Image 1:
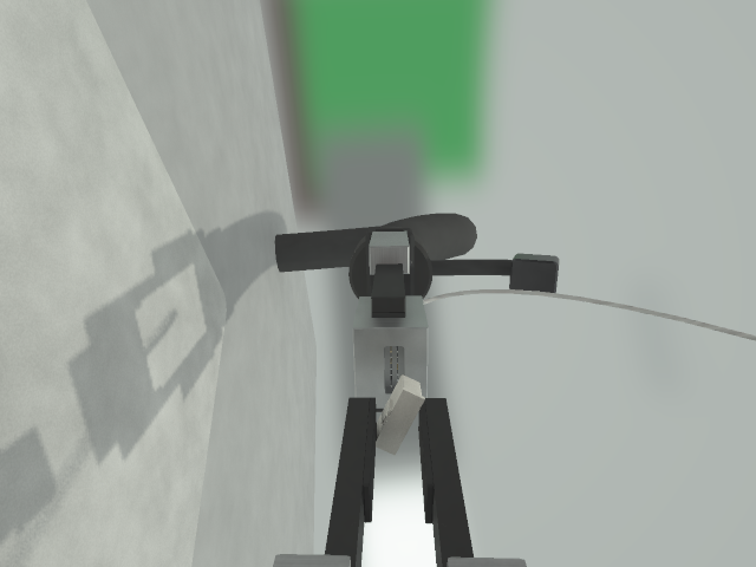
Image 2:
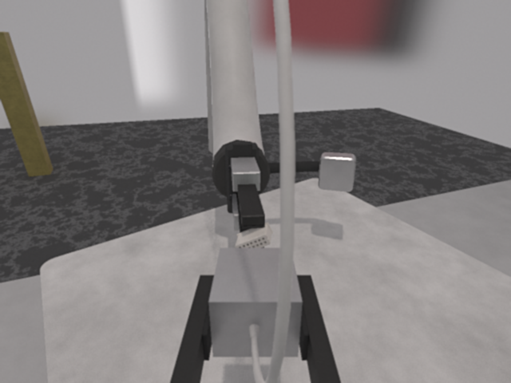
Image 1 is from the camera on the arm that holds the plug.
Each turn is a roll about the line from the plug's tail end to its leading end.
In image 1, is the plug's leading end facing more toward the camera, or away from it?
Away
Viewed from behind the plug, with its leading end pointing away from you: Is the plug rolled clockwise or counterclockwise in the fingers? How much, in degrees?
Clockwise, 26.4°
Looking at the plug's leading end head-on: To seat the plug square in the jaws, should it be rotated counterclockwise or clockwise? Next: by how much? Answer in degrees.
Clockwise, 26.4°
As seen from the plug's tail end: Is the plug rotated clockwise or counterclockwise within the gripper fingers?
Clockwise
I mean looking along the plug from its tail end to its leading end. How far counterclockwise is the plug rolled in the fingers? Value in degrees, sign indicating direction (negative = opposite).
-26.4
